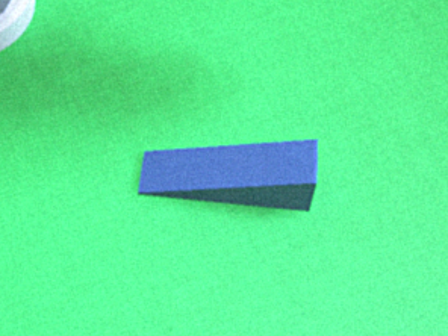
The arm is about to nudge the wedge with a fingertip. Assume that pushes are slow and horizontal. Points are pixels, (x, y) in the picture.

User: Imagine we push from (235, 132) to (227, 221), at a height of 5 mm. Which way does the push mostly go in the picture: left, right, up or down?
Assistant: down

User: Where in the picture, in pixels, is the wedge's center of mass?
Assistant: (250, 174)

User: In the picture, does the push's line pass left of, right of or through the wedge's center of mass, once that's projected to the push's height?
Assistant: Left of it

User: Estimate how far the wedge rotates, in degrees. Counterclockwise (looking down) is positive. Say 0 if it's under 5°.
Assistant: 55
